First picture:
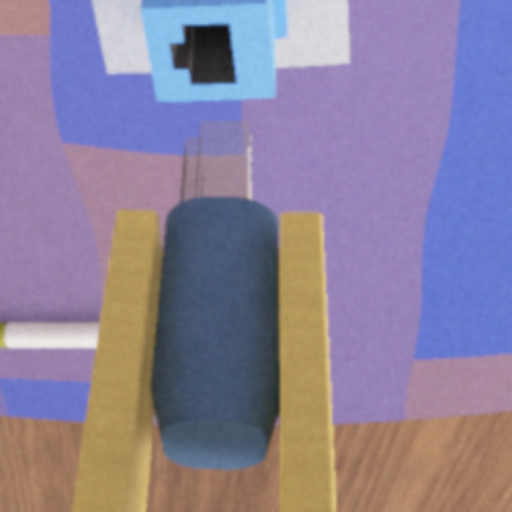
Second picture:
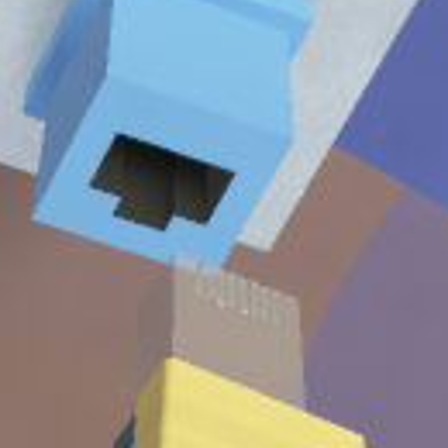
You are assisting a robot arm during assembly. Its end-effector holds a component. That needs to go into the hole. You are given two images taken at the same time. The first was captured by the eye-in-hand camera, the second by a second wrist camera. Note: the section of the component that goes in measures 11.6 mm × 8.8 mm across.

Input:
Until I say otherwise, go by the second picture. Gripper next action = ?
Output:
Roll the component 4° anticlockwise, as seen from its rear end. Move the component 5 mm to the left and 1 mm further from the camera. Then push it straight in.
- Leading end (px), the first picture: (226, 148)
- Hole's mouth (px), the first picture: (209, 55)
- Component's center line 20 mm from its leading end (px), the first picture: (221, 263)
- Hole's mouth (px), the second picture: (162, 179)
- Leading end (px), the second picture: (218, 299)
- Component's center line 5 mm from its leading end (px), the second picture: (218, 347)
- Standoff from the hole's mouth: 15 mm
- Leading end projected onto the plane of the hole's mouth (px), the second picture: (217, 175)
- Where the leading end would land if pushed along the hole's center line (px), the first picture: (229, 76)
